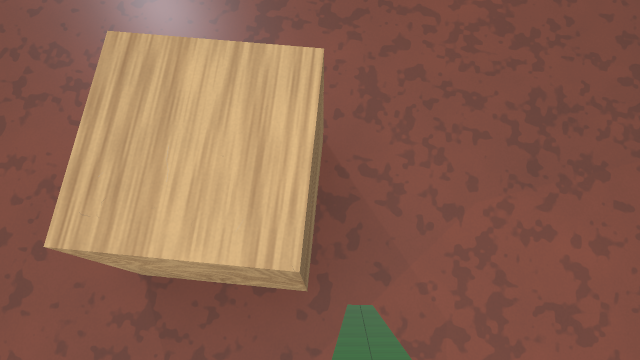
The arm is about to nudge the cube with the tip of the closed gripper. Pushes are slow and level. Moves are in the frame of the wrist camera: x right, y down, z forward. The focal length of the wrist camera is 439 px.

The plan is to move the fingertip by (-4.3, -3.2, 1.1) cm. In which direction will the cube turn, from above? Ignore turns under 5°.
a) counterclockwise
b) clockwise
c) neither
b

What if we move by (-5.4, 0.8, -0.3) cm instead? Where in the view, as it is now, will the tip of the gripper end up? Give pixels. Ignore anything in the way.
(150, 355)

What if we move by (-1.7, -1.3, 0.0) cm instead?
(292, 267)

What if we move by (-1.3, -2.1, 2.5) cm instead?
(311, 229)

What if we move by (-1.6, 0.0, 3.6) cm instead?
(302, 285)
